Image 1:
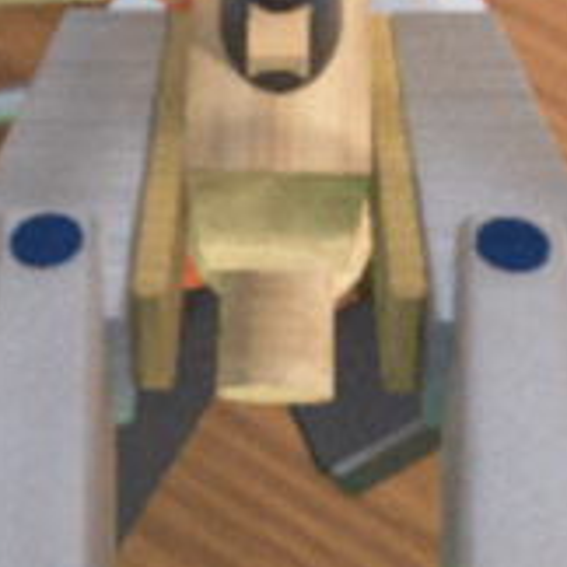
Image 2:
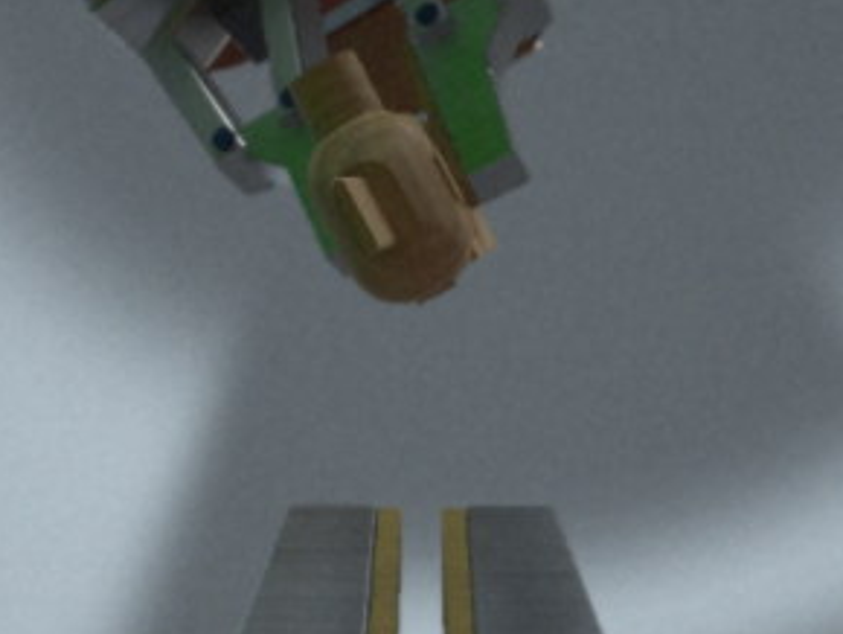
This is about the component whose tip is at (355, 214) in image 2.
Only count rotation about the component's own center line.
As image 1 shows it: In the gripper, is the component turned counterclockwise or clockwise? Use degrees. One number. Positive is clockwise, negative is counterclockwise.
1.2
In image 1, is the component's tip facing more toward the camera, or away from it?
away
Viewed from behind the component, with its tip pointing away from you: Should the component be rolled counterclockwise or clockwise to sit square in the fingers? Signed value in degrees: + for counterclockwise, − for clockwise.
1.2
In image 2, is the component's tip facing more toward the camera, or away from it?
toward
